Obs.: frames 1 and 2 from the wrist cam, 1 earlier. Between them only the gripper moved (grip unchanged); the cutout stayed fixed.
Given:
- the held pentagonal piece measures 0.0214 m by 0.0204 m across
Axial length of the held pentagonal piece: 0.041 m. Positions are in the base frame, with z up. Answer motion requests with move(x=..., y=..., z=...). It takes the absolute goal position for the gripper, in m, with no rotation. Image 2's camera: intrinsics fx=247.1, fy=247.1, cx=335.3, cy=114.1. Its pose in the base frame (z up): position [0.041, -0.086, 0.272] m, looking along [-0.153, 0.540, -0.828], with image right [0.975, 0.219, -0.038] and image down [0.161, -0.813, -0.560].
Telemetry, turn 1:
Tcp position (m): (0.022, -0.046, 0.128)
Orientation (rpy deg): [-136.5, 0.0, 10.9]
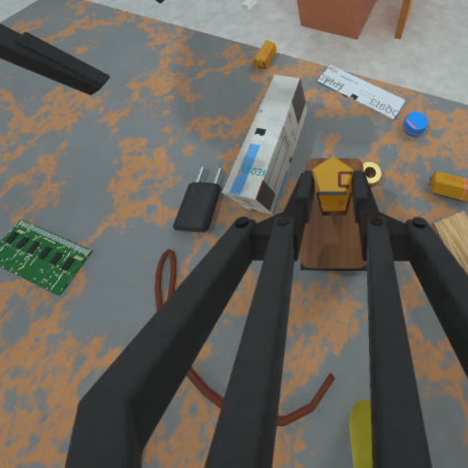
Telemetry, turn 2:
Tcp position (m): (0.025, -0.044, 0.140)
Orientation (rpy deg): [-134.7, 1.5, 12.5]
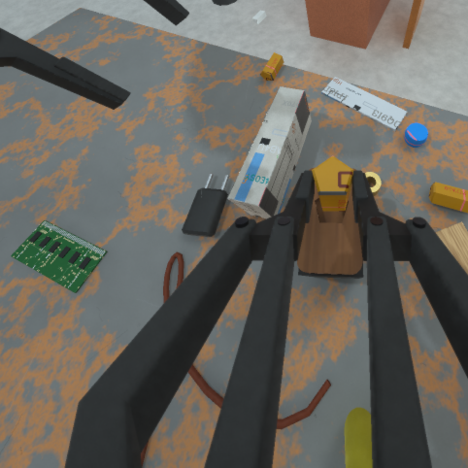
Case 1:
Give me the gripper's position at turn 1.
(0.022, -0.046, 0.128)
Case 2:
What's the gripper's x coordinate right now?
0.025 m
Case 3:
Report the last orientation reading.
[-134.7, 1.5, 12.5]
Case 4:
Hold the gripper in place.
move(x=0.025, y=-0.044, z=0.140)
